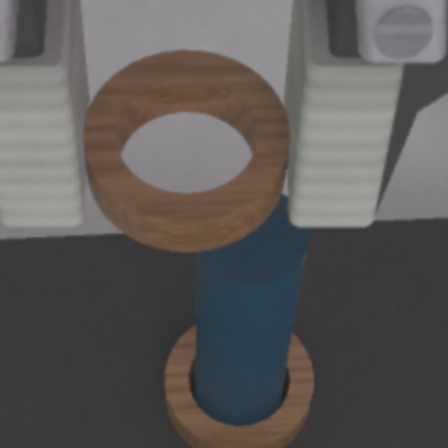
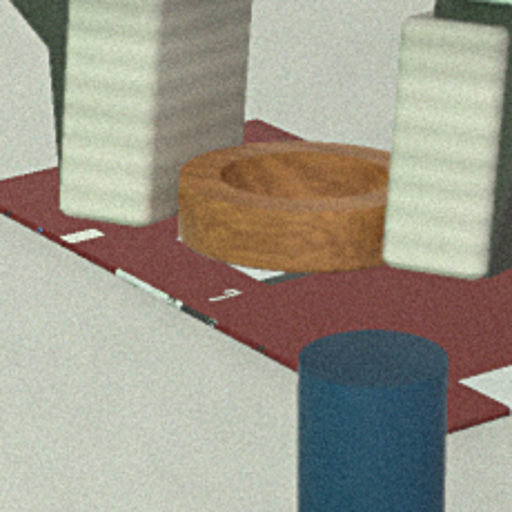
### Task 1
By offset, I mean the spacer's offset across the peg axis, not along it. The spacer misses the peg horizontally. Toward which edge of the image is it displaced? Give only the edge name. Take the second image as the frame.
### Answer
left

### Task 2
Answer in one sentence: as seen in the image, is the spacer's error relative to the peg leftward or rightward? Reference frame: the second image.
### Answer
Its error is leftward.

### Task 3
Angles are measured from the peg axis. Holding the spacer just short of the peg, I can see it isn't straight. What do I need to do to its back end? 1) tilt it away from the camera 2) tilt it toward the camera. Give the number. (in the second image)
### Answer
2

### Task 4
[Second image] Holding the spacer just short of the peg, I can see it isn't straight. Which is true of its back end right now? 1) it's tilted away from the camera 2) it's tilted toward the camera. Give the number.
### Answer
1

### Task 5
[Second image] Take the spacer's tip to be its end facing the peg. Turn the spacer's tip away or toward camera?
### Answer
away

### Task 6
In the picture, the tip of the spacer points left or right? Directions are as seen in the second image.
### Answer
left

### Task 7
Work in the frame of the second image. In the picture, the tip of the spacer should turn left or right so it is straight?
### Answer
right

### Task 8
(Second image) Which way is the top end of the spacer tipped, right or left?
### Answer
It's tipped right.

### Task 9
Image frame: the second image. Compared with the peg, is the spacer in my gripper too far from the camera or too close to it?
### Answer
It's too far from the camera.

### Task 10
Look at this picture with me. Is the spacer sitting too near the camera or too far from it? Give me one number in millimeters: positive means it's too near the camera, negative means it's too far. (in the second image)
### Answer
-4.7 mm

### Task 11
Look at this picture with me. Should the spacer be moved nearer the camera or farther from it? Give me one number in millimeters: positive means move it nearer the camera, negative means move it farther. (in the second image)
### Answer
+4.7 mm
